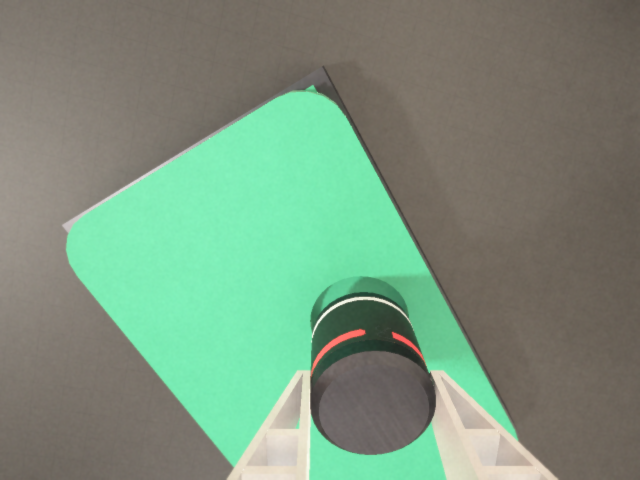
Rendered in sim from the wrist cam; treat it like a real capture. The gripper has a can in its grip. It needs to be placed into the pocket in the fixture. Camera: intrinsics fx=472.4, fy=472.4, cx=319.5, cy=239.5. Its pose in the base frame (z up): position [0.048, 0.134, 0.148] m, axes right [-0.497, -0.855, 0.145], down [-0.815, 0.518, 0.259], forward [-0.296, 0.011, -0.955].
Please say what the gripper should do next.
It's lined up and straight, so guide it straight in.
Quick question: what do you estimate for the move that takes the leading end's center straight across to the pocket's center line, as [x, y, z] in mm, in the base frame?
[-0.2, 0.1, 0.0]
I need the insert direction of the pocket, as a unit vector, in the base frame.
[0.00, -0.17, -0.99]
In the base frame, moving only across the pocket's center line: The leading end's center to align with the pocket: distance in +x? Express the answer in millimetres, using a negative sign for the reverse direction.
-0.2
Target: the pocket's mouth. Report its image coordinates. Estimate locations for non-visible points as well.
[359, 321]
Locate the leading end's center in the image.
[361, 333]
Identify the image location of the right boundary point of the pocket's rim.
[408, 314]
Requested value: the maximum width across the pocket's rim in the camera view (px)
99 px
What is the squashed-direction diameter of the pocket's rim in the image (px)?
86 px
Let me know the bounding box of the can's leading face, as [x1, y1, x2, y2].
[319, 295, 404, 369]
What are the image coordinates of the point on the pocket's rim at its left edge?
[311, 328]
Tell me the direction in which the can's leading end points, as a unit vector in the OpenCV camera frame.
[0.00, -0.34, 0.94]
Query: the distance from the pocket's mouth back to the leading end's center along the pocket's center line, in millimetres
7.4 mm
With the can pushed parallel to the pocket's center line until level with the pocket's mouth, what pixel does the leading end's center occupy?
[359, 320]
